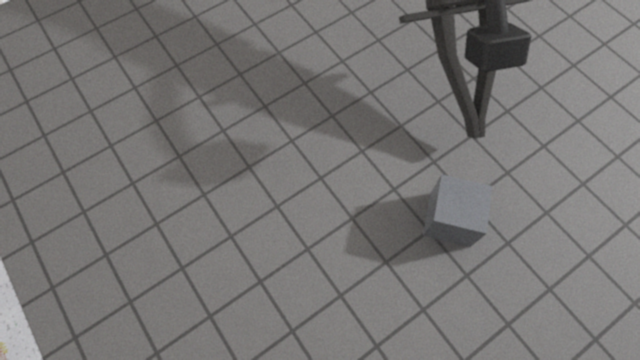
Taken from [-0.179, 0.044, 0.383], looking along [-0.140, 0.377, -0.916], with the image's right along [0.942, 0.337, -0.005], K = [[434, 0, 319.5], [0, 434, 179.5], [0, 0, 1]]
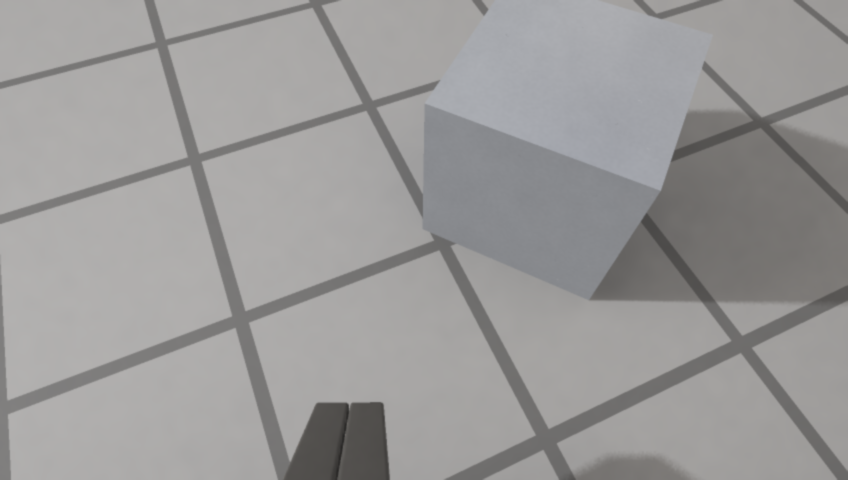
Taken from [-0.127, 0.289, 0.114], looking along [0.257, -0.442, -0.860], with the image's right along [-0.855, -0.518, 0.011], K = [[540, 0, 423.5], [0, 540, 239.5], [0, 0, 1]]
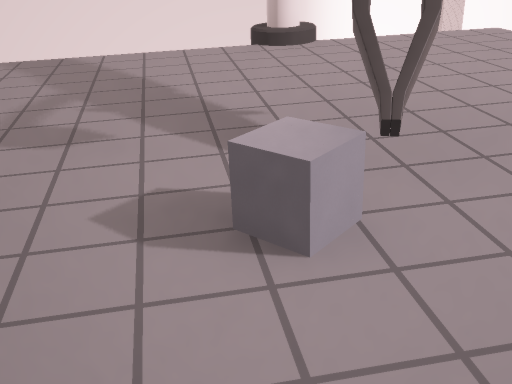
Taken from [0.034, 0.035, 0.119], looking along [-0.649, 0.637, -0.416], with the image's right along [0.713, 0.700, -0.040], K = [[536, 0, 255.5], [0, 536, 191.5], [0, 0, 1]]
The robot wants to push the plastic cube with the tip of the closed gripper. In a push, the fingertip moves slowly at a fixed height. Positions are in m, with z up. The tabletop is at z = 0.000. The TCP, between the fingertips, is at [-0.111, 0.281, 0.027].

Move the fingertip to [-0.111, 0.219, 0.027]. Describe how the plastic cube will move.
It slides along with almost no turn.
